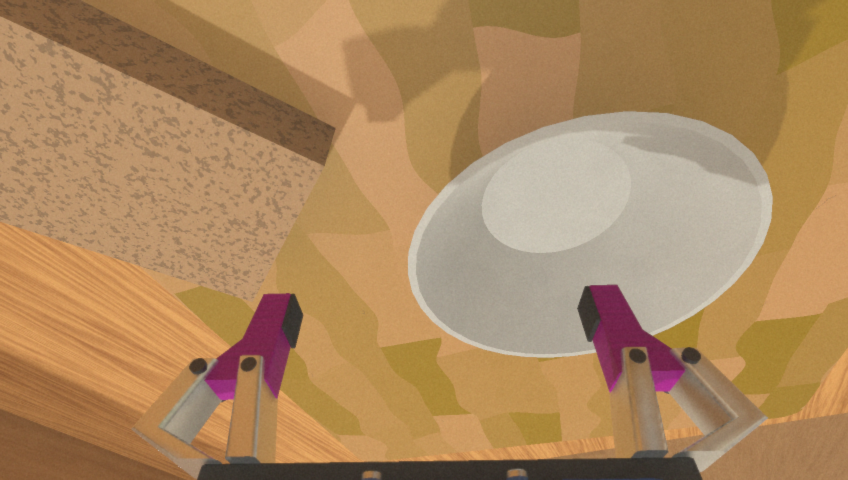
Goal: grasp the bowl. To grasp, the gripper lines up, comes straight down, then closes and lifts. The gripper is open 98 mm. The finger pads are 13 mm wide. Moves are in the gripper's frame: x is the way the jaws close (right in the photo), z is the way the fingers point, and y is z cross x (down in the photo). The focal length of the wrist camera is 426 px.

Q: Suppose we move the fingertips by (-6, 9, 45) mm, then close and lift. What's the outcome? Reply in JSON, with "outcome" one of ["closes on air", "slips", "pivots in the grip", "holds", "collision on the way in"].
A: {"outcome": "pivots in the grip"}

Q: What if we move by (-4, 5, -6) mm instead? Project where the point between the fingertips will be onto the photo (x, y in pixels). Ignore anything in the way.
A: (428, 322)

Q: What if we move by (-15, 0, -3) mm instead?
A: (395, 309)
